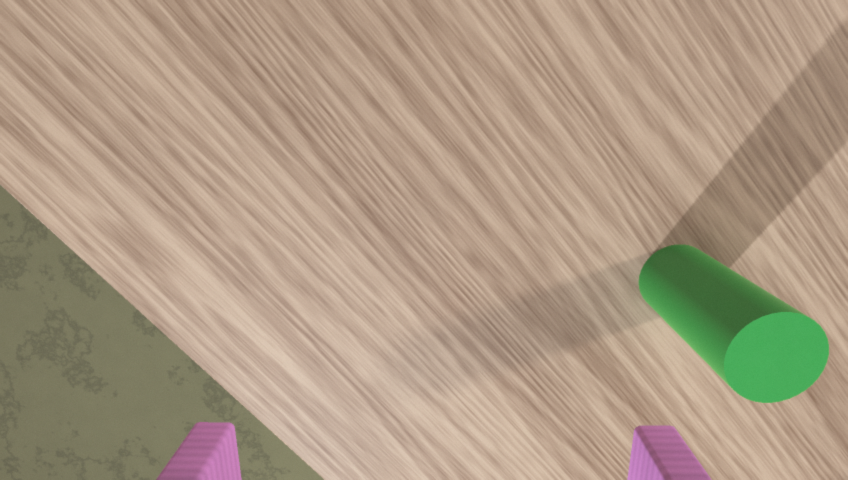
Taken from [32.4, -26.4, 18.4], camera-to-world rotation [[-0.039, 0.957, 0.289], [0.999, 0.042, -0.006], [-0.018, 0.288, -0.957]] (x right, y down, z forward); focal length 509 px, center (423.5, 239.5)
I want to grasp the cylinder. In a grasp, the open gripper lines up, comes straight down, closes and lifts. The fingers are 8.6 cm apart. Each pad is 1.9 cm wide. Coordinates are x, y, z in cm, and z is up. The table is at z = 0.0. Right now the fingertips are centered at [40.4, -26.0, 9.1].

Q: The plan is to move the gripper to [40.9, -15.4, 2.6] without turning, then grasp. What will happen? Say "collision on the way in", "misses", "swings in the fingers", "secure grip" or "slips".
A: slips

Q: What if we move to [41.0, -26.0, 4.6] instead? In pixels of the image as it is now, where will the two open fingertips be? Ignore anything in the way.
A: [293, 375] and [572, 377]

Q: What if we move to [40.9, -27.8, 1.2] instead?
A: [269, 321] and [500, 321]

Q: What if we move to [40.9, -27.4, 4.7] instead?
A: [247, 373] and [528, 374]
